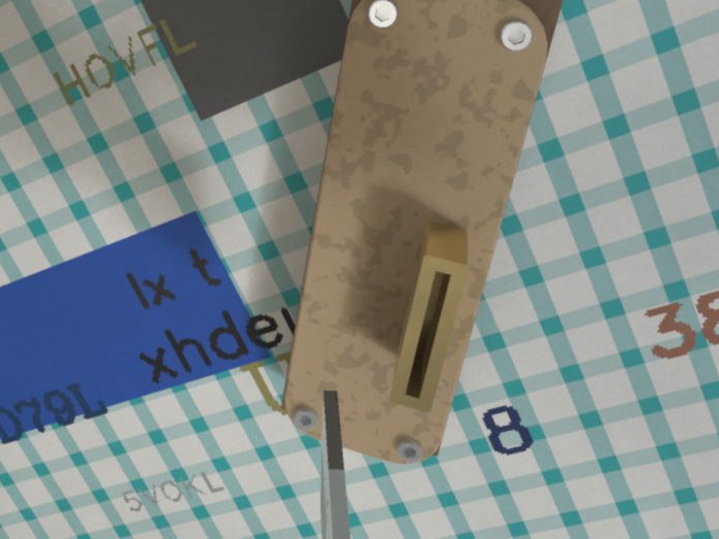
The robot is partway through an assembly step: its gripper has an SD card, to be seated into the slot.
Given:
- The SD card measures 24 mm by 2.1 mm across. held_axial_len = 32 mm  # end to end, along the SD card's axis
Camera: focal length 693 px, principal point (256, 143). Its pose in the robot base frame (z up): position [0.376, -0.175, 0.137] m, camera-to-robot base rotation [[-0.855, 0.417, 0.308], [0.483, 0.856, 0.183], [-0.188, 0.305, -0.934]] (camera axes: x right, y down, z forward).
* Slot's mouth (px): (427, 336)
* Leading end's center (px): (328, 449)
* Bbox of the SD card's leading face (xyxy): [320, 389, 337, 504]
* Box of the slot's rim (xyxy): [405, 270, 451, 398]
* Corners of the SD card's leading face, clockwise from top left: (323, 389), (337, 389), (333, 504), (320, 504)
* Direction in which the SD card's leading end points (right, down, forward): [0.04, -0.39, 0.92]
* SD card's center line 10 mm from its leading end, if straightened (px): (315, 497)
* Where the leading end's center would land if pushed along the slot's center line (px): (343, 390)
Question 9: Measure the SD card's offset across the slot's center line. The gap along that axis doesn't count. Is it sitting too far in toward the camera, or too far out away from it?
Too far out away from it
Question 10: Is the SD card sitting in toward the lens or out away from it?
out
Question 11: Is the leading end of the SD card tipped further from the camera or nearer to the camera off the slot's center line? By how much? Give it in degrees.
4° nearer
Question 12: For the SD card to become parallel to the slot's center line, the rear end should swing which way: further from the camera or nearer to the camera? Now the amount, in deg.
4° nearer
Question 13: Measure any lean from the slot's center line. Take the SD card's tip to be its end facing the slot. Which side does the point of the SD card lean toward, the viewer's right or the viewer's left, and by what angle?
The viewer's left, 14°
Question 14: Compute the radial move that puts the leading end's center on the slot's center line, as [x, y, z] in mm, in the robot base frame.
[-18.1, -5.0, 1.0]
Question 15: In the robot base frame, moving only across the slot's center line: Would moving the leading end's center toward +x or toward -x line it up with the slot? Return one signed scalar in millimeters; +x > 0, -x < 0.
-18.1
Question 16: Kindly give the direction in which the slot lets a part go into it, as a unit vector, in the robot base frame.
[-0.07, 0.05, -1.00]
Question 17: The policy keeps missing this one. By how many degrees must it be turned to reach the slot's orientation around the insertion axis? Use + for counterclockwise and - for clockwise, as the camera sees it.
-8°
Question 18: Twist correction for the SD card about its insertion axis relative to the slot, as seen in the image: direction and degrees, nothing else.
clockwise 8°
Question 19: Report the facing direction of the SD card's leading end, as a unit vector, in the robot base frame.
[0.08, -0.15, -0.99]
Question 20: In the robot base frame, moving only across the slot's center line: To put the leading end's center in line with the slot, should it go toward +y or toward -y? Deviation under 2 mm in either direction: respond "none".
-y
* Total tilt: 14°
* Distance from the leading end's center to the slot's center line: 18.8 mm
